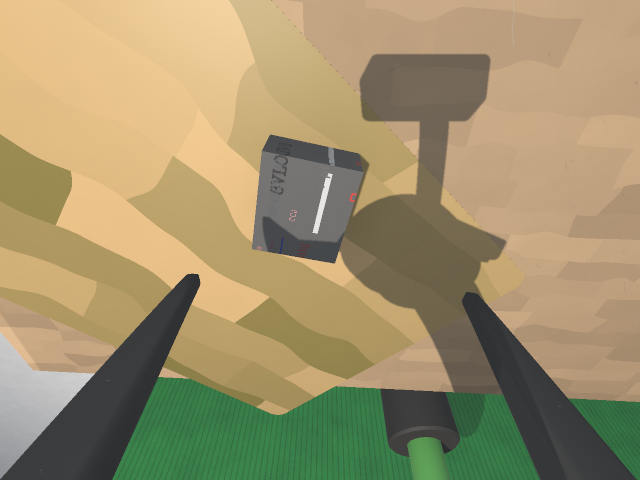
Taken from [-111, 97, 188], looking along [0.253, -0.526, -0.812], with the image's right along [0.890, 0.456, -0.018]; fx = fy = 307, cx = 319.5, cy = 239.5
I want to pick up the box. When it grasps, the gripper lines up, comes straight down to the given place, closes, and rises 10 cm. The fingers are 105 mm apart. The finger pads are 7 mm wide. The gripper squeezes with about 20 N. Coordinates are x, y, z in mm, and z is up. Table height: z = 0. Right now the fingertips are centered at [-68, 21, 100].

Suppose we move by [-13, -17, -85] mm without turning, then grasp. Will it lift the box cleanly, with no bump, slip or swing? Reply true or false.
true

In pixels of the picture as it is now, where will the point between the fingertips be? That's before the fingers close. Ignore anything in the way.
[300, 204]

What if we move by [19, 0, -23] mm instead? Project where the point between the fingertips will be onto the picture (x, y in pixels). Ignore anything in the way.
[368, 267]

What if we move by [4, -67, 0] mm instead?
[278, 373]

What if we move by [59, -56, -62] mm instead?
[367, 305]

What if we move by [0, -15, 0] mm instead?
[316, 310]

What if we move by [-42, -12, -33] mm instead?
[240, 223]

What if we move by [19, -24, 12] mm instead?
[347, 358]

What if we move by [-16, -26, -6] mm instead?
[274, 302]
